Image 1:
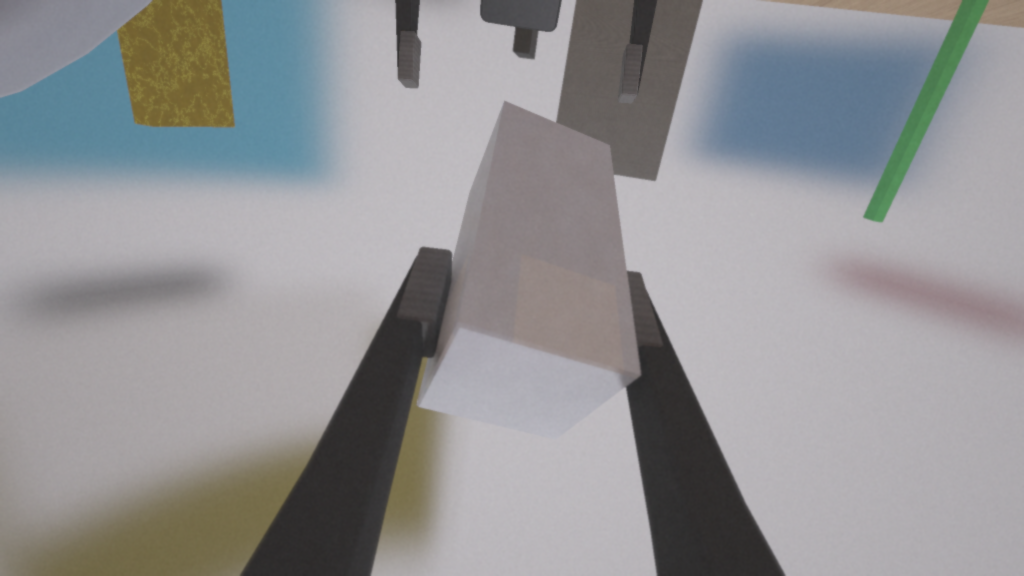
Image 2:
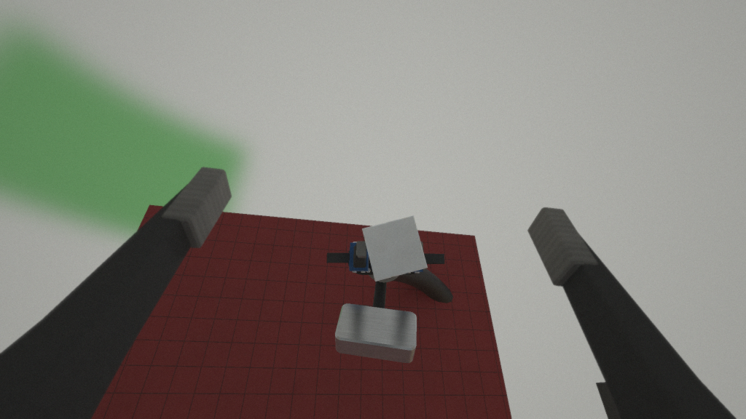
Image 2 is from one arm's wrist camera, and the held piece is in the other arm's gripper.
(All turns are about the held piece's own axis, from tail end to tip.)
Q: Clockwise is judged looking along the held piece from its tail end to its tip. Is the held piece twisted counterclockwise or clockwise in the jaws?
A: Clockwise
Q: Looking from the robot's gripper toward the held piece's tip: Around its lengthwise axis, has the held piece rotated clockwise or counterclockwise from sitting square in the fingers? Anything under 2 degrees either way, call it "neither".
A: Clockwise
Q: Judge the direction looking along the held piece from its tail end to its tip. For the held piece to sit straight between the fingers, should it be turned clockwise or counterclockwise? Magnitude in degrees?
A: Counterclockwise, 15 degrees
